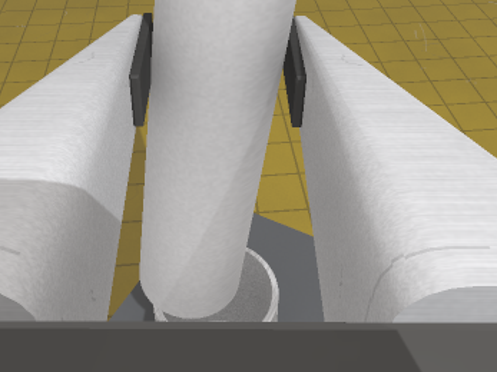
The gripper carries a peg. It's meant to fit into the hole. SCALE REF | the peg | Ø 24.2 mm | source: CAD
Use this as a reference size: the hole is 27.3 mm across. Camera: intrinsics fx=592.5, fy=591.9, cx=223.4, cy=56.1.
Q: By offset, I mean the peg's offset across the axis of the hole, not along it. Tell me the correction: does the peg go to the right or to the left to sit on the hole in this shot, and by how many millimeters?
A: To the right, 6 millimeters
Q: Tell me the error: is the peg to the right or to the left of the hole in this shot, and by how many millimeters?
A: To the left, 6 millimeters
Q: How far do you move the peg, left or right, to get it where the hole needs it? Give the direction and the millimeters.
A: 6 mm right
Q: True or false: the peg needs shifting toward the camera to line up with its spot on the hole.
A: True
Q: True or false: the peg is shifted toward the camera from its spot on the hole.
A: False
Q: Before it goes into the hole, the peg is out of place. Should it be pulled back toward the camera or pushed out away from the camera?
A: Pulled back
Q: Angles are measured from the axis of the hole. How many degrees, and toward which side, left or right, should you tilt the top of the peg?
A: 7 degrees, left
